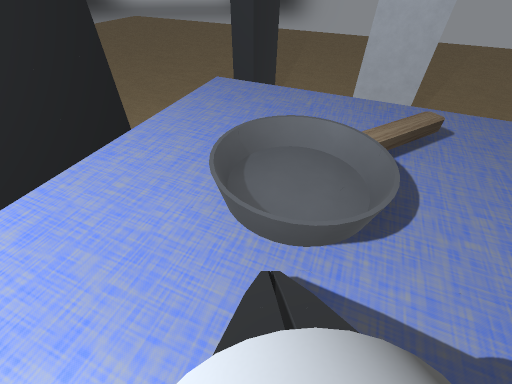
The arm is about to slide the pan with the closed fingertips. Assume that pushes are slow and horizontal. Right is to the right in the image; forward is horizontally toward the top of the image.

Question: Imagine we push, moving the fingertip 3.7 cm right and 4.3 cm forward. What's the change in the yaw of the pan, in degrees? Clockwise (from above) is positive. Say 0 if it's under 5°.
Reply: -10

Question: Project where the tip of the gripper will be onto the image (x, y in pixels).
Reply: [318, 223]

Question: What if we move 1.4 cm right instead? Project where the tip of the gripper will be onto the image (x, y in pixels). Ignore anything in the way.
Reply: [294, 279]

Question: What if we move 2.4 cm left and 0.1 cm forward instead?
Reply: [230, 276]
